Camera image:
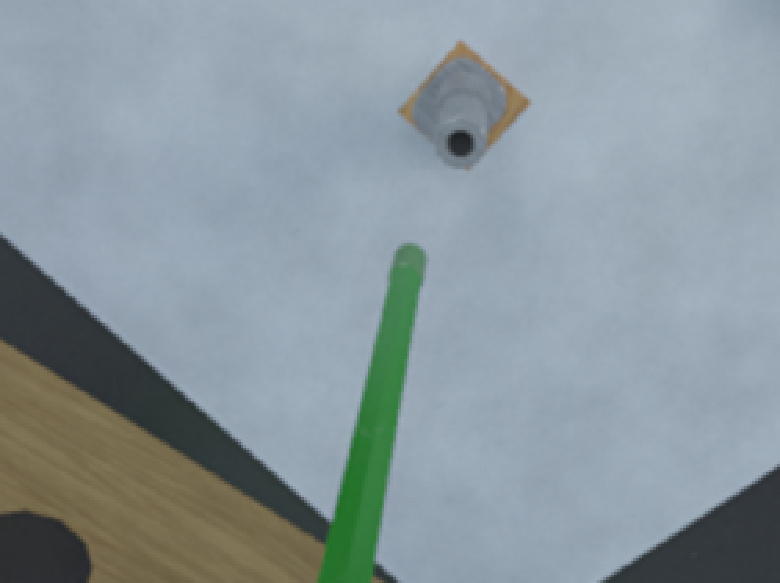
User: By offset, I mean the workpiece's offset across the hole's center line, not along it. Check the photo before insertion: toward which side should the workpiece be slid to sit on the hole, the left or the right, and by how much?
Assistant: The right, 9.6 mm

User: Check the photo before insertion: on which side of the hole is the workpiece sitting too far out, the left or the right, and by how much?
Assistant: The left, 9.6 mm

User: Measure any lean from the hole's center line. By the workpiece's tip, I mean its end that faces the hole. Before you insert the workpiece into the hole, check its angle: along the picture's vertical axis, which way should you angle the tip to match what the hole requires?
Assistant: Down

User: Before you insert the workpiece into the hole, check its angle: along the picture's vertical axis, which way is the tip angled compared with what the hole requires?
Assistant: Up

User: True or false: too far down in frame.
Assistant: True

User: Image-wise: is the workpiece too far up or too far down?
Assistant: Too far down

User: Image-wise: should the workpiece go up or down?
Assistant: Up
